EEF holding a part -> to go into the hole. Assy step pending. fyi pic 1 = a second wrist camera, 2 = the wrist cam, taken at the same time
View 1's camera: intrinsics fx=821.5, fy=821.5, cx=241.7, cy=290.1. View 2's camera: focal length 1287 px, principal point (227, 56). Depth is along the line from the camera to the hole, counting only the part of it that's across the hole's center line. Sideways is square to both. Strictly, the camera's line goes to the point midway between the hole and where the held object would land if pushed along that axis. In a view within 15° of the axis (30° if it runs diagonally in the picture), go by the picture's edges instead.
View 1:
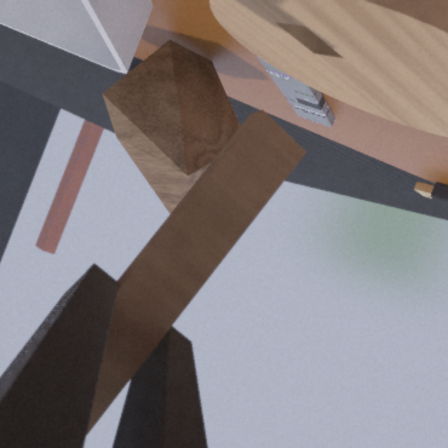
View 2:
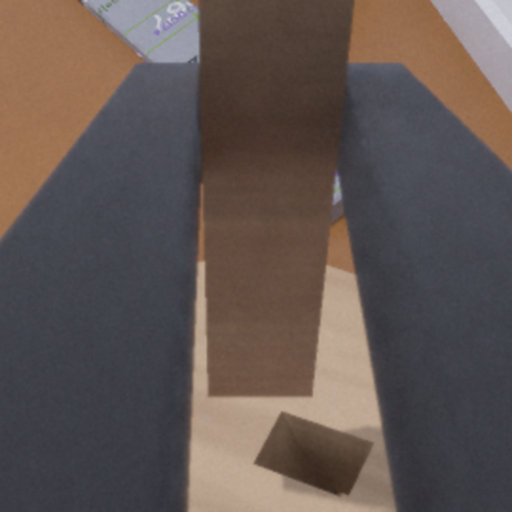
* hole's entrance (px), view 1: (309, 40)
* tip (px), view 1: (278, 132)
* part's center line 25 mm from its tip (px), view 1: (207, 222)
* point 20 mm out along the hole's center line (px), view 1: (274, 128)
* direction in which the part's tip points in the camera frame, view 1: [0.60, -0.78, 0.17]
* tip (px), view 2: (259, 372)
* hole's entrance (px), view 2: (313, 453)
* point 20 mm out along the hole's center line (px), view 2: (270, 374)
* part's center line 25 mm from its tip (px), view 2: (263, 267)
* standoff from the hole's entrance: 20.4 mm
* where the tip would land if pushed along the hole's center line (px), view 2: (303, 452)
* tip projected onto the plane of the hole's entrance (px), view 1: (314, 43)
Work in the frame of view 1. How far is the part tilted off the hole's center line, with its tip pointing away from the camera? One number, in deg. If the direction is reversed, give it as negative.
11.8
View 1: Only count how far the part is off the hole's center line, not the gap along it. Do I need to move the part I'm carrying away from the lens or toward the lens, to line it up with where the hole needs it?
I need to move it toward the lens.
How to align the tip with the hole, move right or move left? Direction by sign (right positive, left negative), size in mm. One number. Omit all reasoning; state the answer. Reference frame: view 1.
-1.1
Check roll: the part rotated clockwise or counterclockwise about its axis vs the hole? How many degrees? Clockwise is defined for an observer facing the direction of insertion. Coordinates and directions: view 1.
counterclockwise, 29.1°
